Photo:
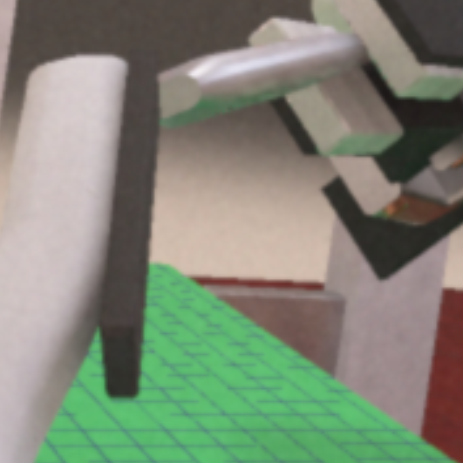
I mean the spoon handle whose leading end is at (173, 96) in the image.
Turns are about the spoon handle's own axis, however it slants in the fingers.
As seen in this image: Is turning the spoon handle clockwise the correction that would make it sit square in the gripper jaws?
No
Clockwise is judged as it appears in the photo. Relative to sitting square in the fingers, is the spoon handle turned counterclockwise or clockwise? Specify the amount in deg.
16° clockwise
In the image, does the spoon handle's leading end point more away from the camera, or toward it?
Toward
